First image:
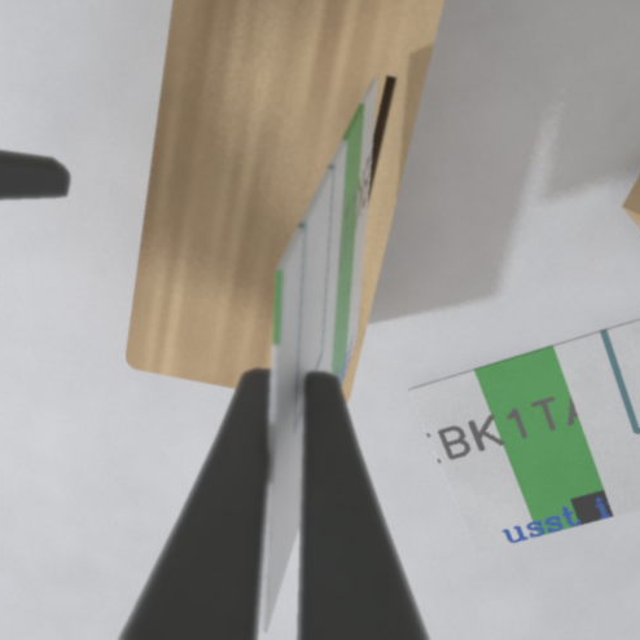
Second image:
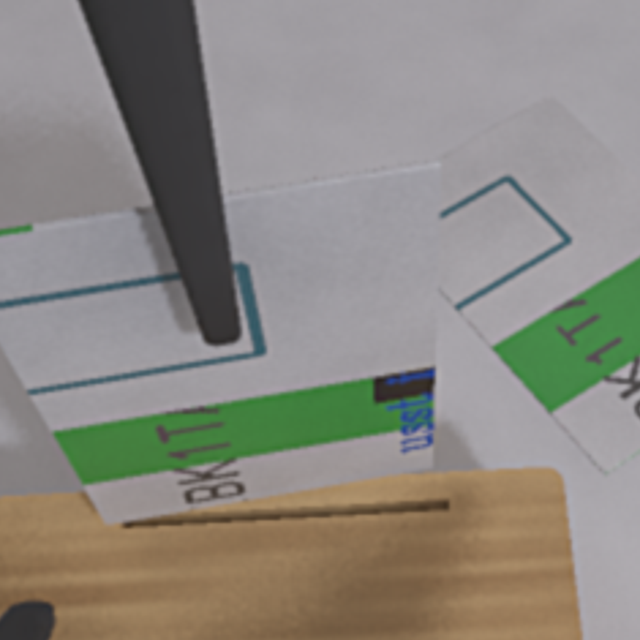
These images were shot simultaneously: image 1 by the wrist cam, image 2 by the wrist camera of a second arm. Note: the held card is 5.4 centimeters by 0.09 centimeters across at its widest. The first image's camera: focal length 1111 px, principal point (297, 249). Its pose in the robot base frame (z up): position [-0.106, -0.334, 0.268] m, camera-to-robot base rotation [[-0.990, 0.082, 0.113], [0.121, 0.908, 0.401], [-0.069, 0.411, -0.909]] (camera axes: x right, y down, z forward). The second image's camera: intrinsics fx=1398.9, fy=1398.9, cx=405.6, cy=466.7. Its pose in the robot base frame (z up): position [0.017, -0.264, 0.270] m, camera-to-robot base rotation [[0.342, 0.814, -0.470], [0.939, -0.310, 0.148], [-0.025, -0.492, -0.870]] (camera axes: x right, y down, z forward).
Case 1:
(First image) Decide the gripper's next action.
Tilt the held card's tail end 7 degrees to the right, pivoting on its tip. Turn it 8 degrees clockwise, as seen from its tail end. Move the held card 1.7 mm further from the camera. Then guide it straight in.
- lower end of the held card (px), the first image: (364, 213)
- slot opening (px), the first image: (362, 208)
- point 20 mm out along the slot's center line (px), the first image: (360, 249)
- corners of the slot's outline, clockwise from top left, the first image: (386, 76), (397, 78), (341, 327), (331, 325)
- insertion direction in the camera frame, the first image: [0.07, -0.41, 0.91]
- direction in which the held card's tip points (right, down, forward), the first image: [0.19, -0.40, 0.90]
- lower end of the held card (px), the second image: (270, 494)
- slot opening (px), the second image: (285, 513)
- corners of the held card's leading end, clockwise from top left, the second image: (114, 518), (423, 464), (424, 469), (114, 523)
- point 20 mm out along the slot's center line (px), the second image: (272, 454)
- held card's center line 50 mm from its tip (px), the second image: (233, 354)
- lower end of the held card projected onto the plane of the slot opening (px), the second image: (274, 513)
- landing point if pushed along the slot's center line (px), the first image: (365, 200)
